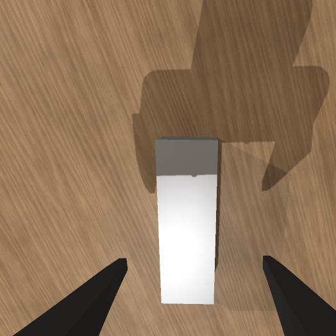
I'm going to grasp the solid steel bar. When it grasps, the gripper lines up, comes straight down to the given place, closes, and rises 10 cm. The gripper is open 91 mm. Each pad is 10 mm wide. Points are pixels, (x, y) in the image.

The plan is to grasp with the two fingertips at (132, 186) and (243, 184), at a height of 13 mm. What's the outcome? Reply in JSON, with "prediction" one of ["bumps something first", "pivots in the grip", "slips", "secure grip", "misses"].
{"prediction": "pivots in the grip"}
